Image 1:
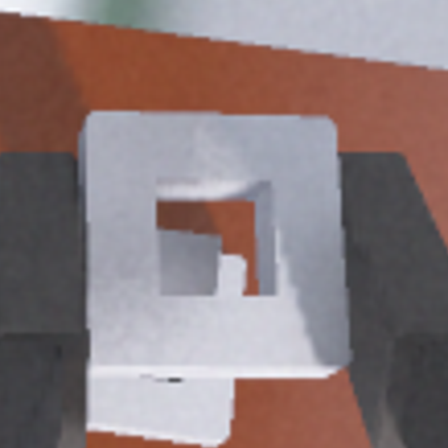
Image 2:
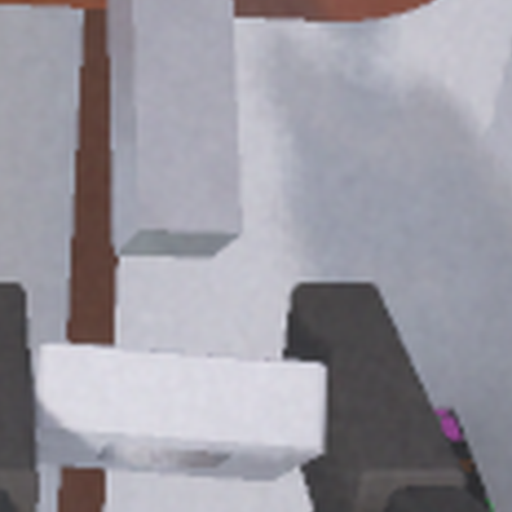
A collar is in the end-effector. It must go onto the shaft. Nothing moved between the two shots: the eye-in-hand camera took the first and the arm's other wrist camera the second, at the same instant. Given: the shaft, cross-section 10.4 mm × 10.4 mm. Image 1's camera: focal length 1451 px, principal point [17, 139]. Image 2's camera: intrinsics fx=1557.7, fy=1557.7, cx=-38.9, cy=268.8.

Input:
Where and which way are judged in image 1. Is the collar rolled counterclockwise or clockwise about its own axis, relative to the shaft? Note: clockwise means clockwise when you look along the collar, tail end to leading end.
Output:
counterclockwise
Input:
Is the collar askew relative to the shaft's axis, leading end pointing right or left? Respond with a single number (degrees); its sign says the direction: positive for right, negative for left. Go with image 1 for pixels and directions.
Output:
-5
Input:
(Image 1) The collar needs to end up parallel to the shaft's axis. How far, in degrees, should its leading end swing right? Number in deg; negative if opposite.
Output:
5
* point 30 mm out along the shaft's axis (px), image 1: [204, 204]
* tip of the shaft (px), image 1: [172, 274]
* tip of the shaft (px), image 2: [176, 244]
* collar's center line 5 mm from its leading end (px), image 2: [163, 427]
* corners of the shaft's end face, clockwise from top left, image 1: [132, 225], [222, 237], [213, 325], [122, 312]
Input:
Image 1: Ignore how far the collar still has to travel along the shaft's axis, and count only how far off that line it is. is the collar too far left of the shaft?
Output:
no
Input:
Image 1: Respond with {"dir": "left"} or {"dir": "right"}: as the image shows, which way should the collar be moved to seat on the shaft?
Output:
{"dir": "left"}
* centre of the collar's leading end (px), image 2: [165, 376]
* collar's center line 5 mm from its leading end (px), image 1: [210, 243]
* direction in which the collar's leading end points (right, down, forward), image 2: [0.08, -0.97, 0.24]
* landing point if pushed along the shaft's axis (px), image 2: [161, 242]
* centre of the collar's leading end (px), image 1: [200, 254]
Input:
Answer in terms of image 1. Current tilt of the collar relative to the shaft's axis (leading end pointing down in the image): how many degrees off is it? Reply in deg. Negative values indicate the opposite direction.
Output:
-1
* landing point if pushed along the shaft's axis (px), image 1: [186, 282]
